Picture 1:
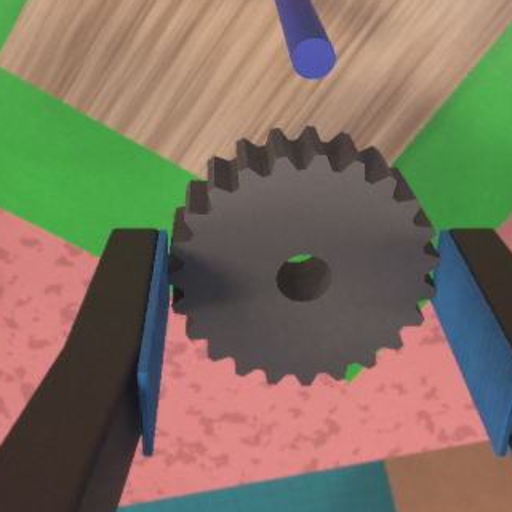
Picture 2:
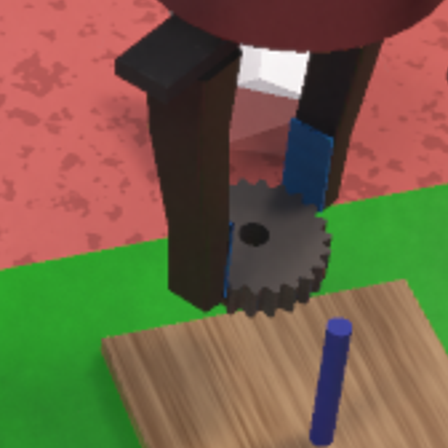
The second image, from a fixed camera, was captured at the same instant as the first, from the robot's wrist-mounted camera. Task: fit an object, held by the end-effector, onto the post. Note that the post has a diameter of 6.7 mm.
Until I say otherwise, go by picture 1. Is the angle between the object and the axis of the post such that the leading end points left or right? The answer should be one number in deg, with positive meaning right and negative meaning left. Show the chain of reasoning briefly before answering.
Leading end at (295, 240)
10 mm back along its center line: (303, 277)
If it were straight, that would be at (302, 280)
The difference has a component of 2.2 px right
At about 6.61 px/mm, that's 2.2 / 6.61 = 0.3 mm
Its back end leans asin(0.3 / 10) = 2° that way, so its leading end points left
=> -2
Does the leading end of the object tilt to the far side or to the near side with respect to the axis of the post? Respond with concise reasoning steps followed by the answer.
Leading end at (295, 240)
10 mm back along its center line: (303, 277)
If it were straight, that would be at (302, 280)
The difference has a component of 2.6 px to the near side
At about 5.34 px/mm, that's 2.6 / 5.34 = 0.5 mm
Its back end leans asin(0.5 / 10) = 3° that way, so its leading end points to the far side
=> far side
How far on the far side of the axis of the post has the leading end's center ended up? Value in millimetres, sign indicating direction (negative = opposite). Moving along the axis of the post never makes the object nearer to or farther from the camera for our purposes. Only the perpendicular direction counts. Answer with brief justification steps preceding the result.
Picture 1: leading end at (295, 240), post at (313, 59)
Picture 2: leading end at (249, 259), post at (339, 326)
Let g be the gap along the axis, d the offset away from picture 1's camera, and s the offset to the right in picture 1
s ≈ -9.4 mm
In picture 1 it looks 27.2 mm out along the axis: 0.37 g + 0.92 d + 0.12 s = 27.2
In picture 2 it looks 13.8 mm out along the axis: 0.68 g + 0.18 d - 0.71 s = 13.8
Solving: g = 2.6 mm, d = 29.7 mm
=> 29.7
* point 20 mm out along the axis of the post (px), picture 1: (335, 116)
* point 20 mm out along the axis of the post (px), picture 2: (348, 274)
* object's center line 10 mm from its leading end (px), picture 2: (253, 235)
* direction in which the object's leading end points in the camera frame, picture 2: [0.04, 0.67, 0.74]
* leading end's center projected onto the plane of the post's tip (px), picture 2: (248, 265)
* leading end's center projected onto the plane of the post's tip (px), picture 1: (294, 231)
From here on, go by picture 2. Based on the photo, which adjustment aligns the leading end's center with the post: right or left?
right
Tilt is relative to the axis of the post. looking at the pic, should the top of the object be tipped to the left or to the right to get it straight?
left
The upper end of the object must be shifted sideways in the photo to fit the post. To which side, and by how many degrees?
Left, 2°
